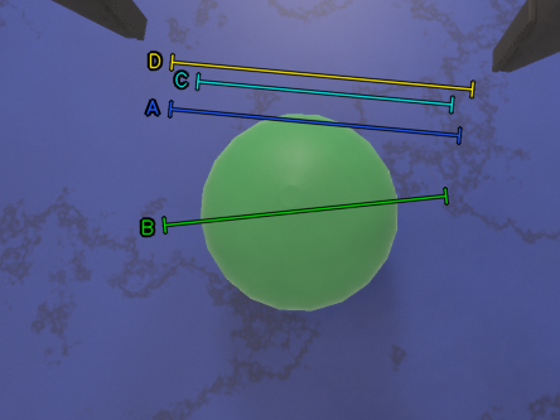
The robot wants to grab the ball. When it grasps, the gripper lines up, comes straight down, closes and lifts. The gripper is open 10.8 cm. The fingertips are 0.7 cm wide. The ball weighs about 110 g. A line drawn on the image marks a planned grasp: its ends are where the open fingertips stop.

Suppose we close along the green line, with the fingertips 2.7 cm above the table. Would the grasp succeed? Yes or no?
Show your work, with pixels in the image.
Open fingertips: [164, 225] and [446, 196]
Way in: clear.
The fingers overlap it by 4.3 cm from their tips.
Width at the pads: 7.0 cm
Once gripped, the pads press on it head-on.
Weight: about 110 g
Center of mass: [301, 211], 0.1 cm horizontally from the middle of where it's gripped
The pads can hold that.
Answer: Yes
